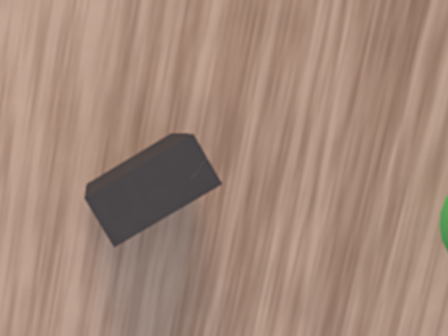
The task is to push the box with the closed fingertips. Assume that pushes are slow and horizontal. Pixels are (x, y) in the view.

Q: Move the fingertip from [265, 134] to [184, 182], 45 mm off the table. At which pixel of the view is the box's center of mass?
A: [145, 184]

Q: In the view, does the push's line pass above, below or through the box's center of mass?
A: Below it

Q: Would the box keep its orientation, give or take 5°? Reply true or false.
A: false
